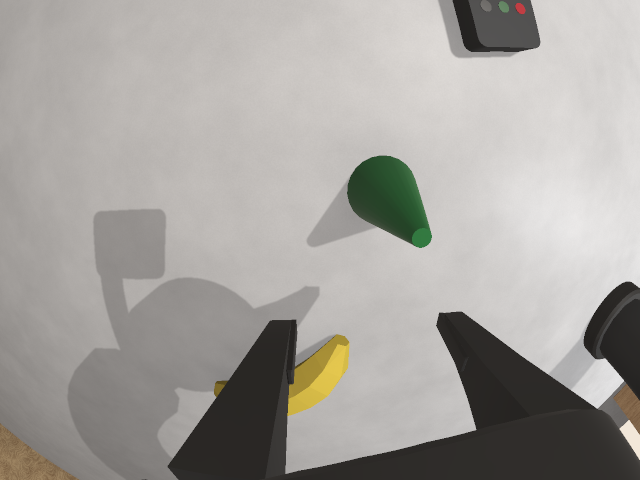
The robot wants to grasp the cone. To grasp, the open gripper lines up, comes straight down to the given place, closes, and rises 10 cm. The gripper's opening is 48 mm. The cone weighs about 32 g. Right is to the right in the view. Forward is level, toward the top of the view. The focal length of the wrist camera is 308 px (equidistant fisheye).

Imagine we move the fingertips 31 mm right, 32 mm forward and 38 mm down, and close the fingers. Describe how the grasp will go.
A finger catches its edge, and pushes it aside.

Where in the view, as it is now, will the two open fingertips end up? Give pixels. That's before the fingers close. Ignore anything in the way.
(376, 199) and (481, 200)

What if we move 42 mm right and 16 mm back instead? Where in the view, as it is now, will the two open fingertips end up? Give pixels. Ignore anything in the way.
(413, 355) and (518, 340)
